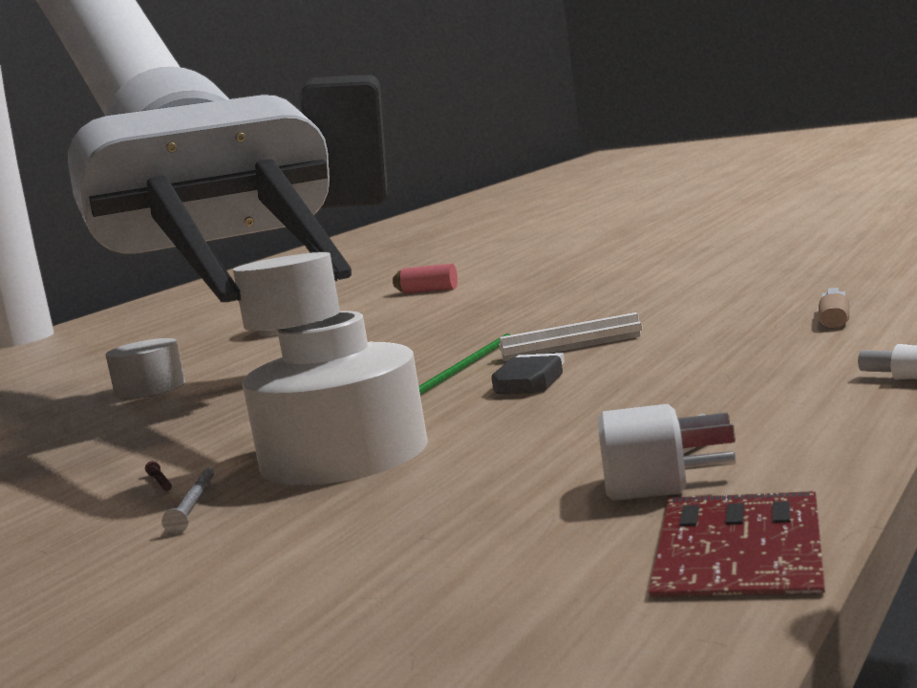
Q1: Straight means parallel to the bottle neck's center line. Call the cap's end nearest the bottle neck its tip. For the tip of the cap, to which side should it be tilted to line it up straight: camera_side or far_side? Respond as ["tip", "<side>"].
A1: ["tip", "far_side"]
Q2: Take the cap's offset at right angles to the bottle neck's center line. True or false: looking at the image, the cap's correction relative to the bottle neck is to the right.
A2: True
